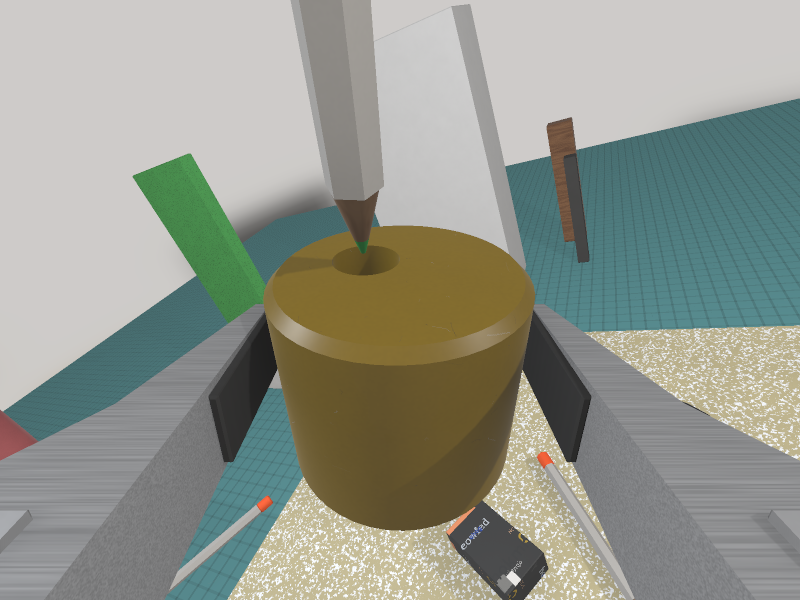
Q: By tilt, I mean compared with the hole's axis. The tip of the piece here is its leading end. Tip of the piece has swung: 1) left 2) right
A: 2

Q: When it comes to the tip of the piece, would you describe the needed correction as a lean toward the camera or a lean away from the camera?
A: Toward

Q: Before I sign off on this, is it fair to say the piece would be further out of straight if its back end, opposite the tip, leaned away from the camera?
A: No

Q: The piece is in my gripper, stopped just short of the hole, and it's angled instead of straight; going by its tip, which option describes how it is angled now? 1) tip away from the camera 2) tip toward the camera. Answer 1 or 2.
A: 1

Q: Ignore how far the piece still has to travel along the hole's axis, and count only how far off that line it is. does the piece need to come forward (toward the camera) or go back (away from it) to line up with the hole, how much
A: back, 2 mm
